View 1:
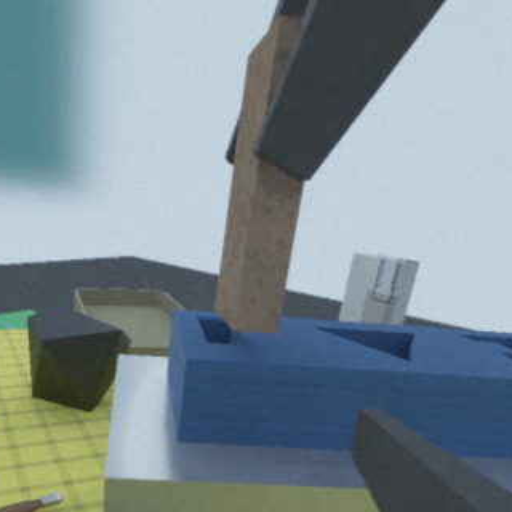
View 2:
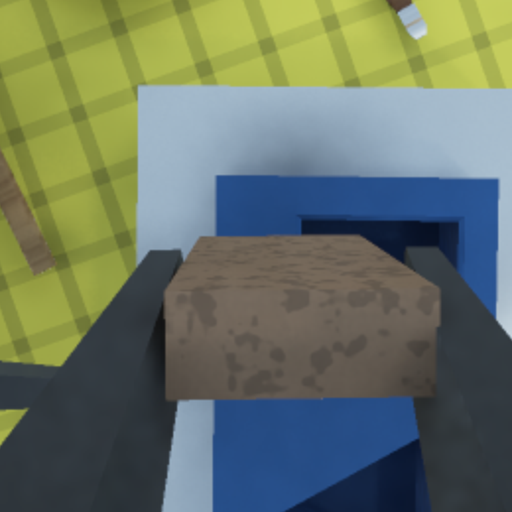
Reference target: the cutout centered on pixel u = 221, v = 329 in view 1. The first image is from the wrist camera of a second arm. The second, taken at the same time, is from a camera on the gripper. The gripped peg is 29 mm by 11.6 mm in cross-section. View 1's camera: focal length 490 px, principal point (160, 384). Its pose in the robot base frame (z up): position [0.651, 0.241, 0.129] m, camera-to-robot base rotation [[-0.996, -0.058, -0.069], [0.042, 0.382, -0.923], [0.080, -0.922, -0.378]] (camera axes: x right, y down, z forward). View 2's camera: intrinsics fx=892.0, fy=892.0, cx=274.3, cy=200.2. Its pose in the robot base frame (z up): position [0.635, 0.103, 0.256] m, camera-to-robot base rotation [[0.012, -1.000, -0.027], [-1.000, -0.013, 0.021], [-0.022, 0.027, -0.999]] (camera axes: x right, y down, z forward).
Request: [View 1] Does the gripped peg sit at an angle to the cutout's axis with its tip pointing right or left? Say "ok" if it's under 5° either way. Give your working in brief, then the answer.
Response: Tip at (243, 320)
50 mm back along its center line: (272, 125)
If it were straight, that would be at (272, 123)
The difference has a component of 1.1 px right
At about 4.07 px/mm, that's 1.1 / 4.07 = 0.3 mm
Its rear end leans asin(0.3 / 50) = 0° that way
Answer: ok

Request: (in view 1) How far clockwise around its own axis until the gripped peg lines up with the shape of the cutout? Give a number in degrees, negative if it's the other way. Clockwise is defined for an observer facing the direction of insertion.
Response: 1

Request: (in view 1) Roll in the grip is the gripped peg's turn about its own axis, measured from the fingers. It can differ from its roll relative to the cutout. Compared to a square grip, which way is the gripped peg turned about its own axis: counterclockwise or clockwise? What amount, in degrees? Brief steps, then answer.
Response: Across its tip, its midline runs from (223, 318) to (262, 322)
Square in the fingers, that would run from (223, 318) to (262, 322)
So it's rolled about 0°
Answer: 0°

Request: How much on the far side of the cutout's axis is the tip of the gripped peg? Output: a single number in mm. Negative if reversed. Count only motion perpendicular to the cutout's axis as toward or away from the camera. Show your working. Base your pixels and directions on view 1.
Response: Tip at (243, 320), cutout at (221, 329)
Gap along the axis ≈ 8.2 mm
Pushed straight in, it lands at (239, 347)
Its miss has a component of 16.2 px closer to the camera
Scale that way ≈ 0.9 px/mm
Offset = 16.2 / 0.9 = 18.0 mm
Answer: -18.0

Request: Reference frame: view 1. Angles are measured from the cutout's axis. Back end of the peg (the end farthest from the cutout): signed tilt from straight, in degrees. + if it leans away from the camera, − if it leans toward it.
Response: 3°

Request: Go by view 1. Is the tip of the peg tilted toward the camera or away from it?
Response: toward

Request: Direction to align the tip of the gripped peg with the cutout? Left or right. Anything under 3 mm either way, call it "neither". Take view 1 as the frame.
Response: Left

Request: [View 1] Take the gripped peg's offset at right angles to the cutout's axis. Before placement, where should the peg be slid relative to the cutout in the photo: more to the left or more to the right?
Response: It should be slid more to the left.
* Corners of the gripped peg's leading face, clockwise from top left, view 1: (214, 309), (250, 312), (277, 334), (233, 330)
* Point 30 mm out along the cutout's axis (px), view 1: (234, 233)
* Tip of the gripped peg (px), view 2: (279, 267)
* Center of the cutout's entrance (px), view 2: (379, 253)
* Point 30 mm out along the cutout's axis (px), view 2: (398, 270)
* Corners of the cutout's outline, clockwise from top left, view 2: (301, 219), (459, 221), (458, 288), (300, 285)
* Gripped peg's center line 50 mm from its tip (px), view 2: (294, 314)
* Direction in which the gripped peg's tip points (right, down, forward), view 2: [-0.03, -0.04, 1.00]
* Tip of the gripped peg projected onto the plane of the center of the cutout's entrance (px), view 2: (280, 263)

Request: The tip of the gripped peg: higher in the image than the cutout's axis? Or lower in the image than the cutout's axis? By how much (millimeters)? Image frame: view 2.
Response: Lower, 1.8 mm
